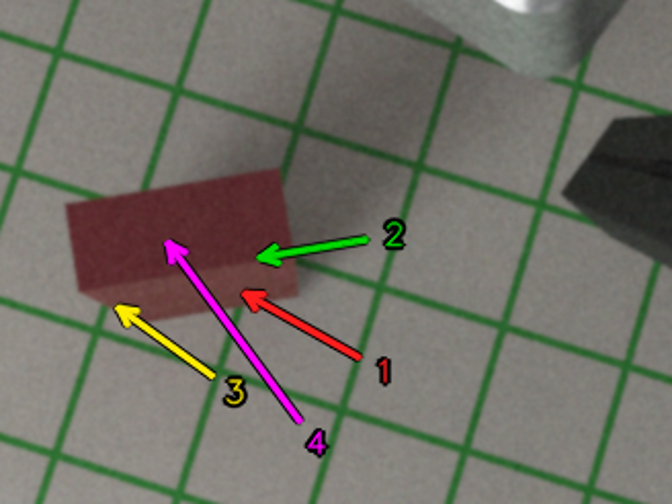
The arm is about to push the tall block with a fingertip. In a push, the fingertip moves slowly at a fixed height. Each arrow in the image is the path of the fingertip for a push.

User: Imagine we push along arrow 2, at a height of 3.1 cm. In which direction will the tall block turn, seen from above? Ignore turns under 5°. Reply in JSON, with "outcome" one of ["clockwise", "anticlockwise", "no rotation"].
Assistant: {"outcome": "no rotation"}
